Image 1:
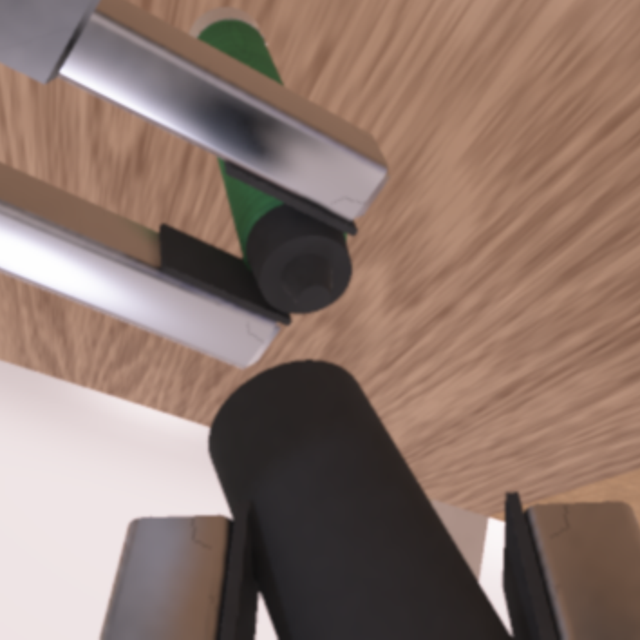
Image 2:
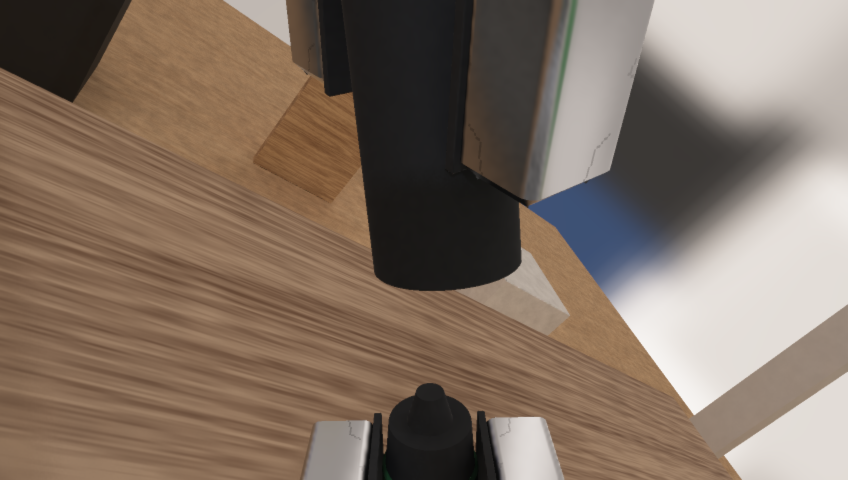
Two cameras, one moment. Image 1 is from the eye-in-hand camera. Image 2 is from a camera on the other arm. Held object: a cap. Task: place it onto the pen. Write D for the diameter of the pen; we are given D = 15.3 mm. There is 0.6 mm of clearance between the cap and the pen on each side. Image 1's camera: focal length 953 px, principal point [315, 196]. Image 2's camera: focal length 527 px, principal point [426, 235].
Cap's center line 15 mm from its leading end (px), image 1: [335, 525]
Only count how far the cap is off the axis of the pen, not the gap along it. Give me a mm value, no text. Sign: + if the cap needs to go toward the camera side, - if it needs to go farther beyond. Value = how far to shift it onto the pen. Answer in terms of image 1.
-5.3
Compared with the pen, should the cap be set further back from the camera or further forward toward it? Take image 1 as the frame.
Further back
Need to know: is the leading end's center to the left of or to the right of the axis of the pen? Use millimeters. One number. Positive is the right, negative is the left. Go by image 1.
-7.8
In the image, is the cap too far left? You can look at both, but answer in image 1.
Yes
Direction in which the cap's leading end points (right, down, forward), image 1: [-0.35, -0.48, 0.81]
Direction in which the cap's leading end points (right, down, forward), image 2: [0.09, 0.96, 0.25]
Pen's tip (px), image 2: [430, 391]
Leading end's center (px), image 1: [287, 424]
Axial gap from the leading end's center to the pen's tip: 26.6 mm
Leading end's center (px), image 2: [447, 265]
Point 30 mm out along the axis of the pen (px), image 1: [369, 456]
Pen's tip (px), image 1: [314, 299]
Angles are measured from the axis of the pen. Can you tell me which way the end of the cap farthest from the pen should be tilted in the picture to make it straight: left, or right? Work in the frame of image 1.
Left
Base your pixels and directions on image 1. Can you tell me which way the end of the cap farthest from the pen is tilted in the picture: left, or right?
Right
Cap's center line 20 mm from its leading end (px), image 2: [433, 103]
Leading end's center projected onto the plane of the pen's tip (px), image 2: [445, 432]
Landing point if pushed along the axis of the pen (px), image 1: [251, 286]
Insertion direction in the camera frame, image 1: [-0.21, -0.50, 0.84]
